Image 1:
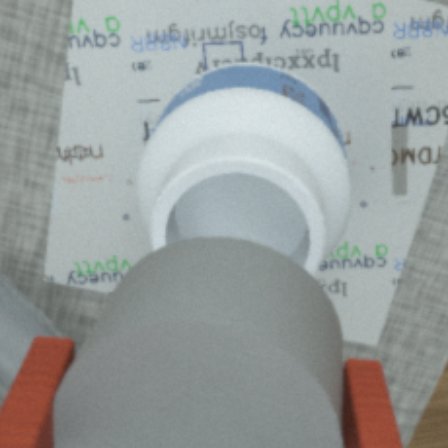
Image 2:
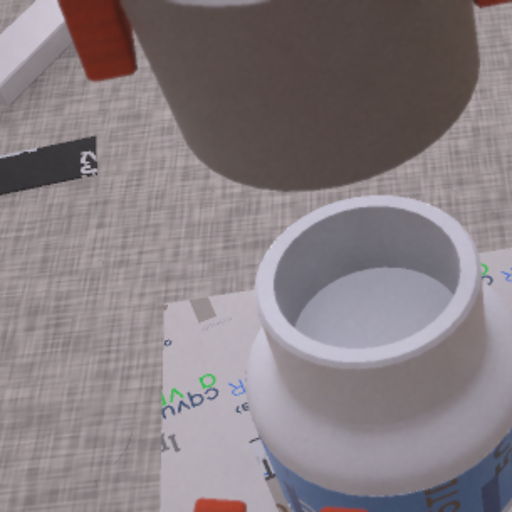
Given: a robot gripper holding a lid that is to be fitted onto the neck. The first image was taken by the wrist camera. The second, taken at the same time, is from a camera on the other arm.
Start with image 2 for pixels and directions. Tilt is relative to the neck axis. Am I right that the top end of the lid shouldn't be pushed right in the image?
No
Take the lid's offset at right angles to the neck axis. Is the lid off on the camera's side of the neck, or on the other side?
the camera's side
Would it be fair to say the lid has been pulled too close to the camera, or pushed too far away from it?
pulled
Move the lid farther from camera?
Yes
